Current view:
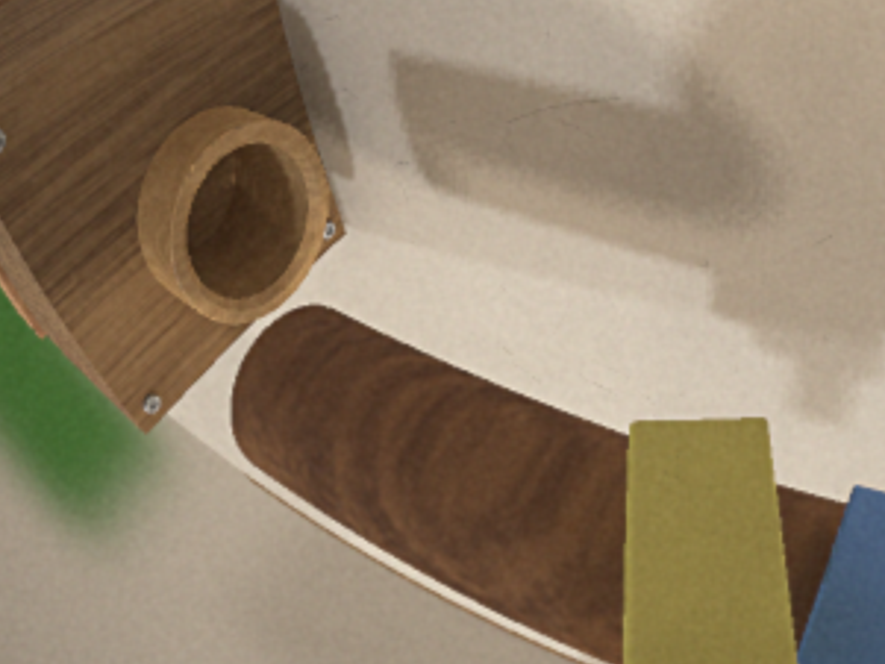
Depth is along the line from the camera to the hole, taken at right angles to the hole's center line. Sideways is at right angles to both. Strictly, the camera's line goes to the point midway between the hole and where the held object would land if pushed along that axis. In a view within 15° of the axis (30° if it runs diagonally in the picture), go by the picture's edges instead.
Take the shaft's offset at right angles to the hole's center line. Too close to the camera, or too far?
Too close.
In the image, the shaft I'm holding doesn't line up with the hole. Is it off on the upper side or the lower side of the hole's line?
lower
